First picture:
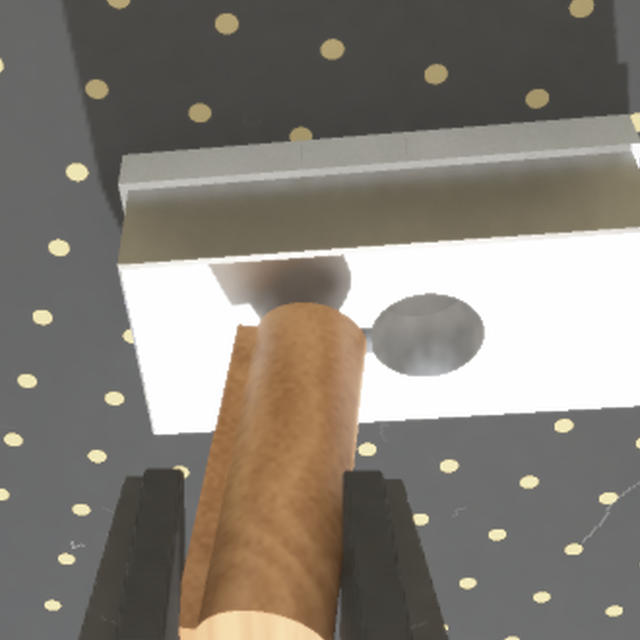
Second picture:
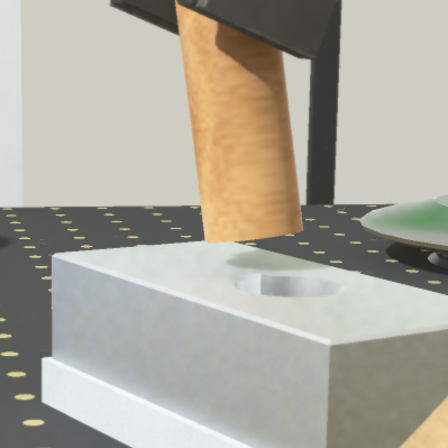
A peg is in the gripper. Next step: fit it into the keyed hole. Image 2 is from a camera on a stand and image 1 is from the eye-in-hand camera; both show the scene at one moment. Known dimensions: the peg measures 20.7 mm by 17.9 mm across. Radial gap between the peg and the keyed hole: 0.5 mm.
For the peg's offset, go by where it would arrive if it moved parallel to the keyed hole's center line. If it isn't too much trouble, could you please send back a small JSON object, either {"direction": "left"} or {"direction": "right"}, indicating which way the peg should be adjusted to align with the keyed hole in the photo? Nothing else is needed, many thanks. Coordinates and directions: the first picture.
{"direction": "right"}
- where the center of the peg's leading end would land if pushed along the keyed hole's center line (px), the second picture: [253, 266]
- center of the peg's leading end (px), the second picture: [254, 236]
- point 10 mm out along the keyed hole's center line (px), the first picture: [433, 380]
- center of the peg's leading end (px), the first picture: [310, 341]

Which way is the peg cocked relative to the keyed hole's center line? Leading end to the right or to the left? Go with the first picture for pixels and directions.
right

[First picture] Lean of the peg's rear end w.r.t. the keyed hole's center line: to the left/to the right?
left
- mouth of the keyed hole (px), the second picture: [289, 286]
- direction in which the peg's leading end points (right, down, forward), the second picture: [0.12, 0.98, 0.12]

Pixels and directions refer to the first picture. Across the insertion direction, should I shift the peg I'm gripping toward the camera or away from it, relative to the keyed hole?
I should shift it away from the camera.

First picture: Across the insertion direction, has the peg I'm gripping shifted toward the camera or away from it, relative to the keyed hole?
It has shifted toward the camera.
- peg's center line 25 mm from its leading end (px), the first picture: [290, 470]
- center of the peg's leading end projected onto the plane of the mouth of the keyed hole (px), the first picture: [309, 317]
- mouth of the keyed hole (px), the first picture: [427, 336]

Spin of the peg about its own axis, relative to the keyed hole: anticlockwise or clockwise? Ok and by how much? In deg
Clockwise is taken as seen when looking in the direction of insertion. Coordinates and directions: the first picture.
6° clockwise

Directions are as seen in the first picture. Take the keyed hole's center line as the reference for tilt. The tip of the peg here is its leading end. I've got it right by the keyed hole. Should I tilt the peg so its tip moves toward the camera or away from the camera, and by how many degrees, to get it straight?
Tip away from the camera, 4°
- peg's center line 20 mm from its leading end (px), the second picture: [240, 125]
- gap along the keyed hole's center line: 5.6 mm

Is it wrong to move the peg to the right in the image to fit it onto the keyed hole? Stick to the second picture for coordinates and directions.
No

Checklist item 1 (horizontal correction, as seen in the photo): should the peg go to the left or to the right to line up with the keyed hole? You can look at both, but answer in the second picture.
Right
